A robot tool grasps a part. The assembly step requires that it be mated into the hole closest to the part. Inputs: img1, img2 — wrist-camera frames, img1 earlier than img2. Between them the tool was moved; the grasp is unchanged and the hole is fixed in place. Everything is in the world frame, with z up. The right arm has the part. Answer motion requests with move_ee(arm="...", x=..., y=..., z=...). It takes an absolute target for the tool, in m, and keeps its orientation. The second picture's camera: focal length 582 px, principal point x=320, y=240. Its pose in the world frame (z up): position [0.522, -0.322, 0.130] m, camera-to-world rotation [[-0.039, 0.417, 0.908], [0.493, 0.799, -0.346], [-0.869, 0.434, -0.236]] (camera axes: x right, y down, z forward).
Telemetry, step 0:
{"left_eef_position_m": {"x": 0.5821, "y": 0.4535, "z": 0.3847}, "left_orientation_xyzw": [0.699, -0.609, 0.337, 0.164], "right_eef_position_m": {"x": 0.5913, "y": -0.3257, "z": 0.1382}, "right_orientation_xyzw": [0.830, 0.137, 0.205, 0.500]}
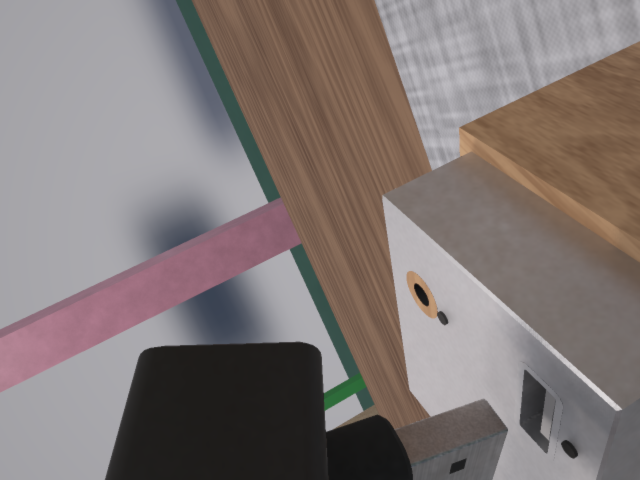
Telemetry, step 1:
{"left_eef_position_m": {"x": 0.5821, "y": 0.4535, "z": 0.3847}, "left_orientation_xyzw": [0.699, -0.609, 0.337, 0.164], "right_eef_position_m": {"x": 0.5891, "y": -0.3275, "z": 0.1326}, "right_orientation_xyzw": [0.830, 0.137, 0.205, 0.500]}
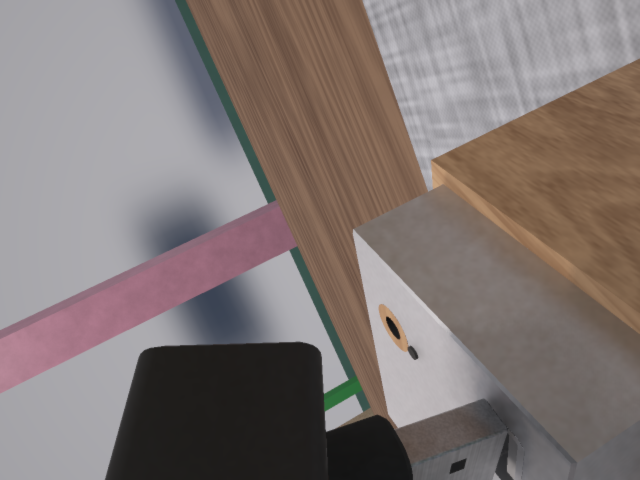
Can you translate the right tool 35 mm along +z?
move_ee(arm="right", x=0.5891, y=-0.3275, z=0.1676)

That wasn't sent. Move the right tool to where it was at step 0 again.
move_ee(arm="right", x=0.5913, y=-0.3257, z=0.1382)
